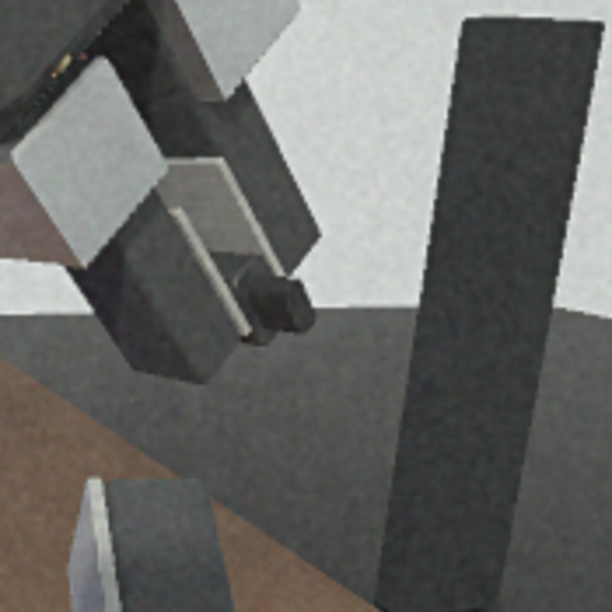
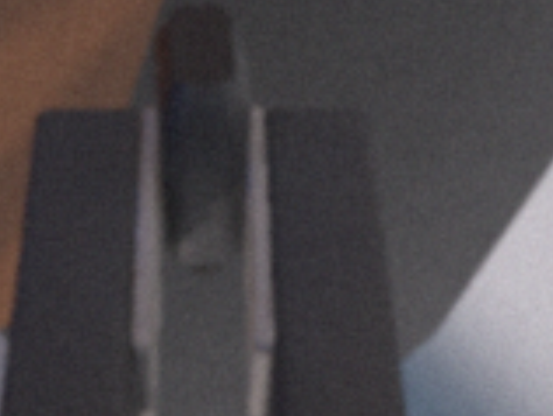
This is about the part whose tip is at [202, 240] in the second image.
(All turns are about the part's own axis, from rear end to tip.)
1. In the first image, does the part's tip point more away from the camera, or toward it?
toward

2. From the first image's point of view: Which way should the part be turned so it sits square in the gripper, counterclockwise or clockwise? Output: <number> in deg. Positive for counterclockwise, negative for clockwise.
5
